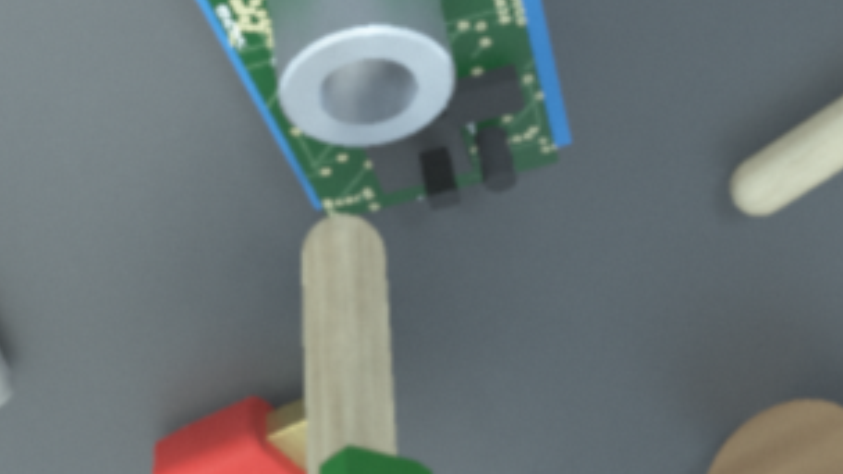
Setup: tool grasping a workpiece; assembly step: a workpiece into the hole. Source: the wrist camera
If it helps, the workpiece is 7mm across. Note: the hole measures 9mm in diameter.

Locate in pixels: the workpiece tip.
(342, 222)

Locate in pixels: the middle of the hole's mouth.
(368, 92)

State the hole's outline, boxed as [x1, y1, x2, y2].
[317, 58, 418, 125]

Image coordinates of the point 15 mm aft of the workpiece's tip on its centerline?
(348, 376)

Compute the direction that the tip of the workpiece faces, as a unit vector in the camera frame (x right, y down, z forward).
[-0.06, -0.89, 0.45]

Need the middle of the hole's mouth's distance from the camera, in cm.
11.6 cm

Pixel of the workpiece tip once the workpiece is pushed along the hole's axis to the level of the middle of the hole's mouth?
(328, 123)

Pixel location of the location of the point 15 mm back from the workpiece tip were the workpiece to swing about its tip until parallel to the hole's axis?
(363, 374)

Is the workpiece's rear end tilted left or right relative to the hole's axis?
Left

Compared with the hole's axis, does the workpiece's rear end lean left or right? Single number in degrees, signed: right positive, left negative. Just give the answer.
-5

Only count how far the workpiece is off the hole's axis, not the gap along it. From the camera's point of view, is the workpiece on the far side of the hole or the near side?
The far side

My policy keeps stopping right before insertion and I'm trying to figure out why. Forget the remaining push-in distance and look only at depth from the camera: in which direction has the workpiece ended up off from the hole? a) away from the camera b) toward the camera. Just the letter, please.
a
